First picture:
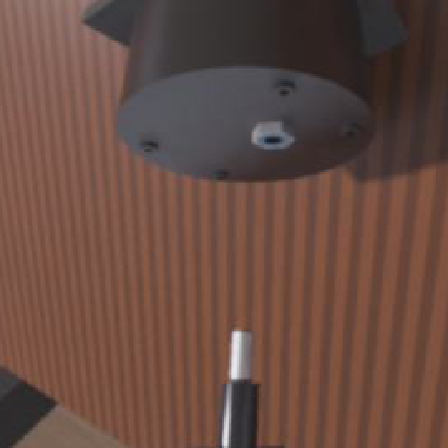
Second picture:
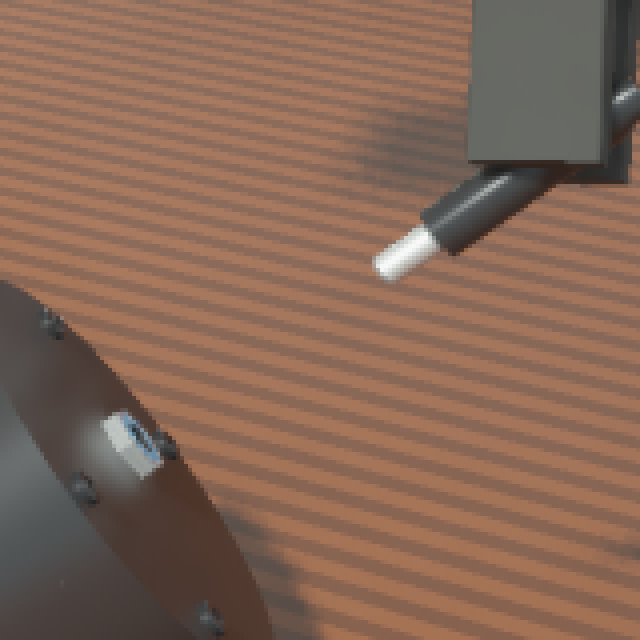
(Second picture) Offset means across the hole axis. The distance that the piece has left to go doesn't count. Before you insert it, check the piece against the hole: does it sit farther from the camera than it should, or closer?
Closer
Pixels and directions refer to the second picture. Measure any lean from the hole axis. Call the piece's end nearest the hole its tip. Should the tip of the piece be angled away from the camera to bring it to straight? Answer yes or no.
no
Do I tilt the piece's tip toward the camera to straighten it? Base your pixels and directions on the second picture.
Yes.
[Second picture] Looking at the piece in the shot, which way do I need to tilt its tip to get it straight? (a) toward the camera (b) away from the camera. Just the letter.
a
